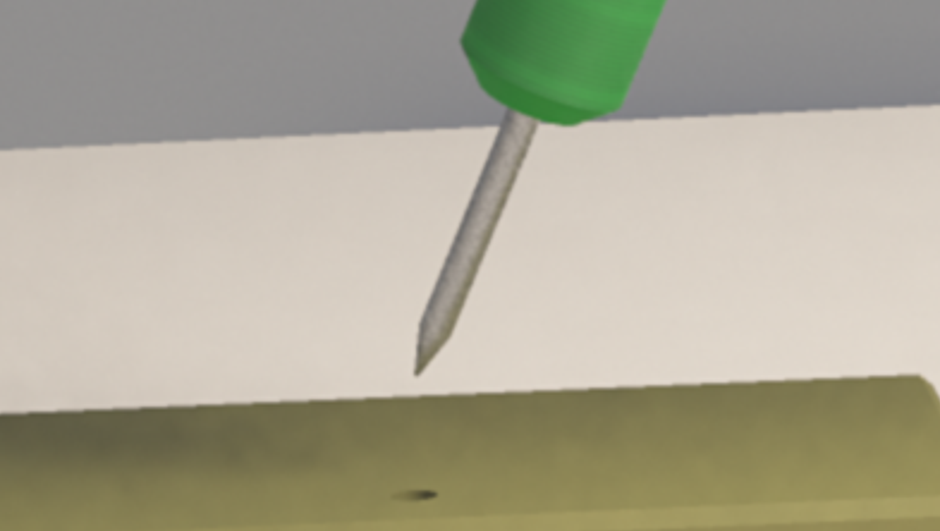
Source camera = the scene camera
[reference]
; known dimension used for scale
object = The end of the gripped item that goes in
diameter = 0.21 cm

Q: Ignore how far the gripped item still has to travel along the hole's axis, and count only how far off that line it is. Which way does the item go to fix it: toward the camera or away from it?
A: Toward the camera, 3.7 mm.

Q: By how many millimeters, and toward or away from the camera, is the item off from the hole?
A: 3.7 mm away from the camera.

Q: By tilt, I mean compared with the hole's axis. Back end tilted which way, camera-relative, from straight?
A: Toward the camera.

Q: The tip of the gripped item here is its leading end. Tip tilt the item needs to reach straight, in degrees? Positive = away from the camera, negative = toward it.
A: -9.8°

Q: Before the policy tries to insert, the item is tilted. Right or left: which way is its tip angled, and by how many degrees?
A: Left, 23.7 degrees
